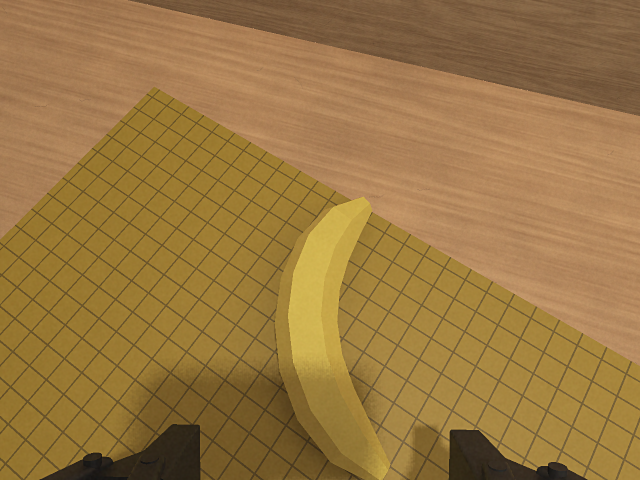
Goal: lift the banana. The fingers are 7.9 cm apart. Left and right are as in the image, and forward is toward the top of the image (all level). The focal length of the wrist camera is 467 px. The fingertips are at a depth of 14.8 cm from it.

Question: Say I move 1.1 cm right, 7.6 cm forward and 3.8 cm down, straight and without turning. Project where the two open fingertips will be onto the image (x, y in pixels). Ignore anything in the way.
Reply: (261, 268) and (435, 270)

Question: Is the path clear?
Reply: Yes.

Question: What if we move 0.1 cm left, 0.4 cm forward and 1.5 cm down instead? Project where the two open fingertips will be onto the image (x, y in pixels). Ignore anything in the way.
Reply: (209, 439) and (434, 443)

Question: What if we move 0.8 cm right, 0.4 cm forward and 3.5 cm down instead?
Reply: (244, 439) and (448, 443)
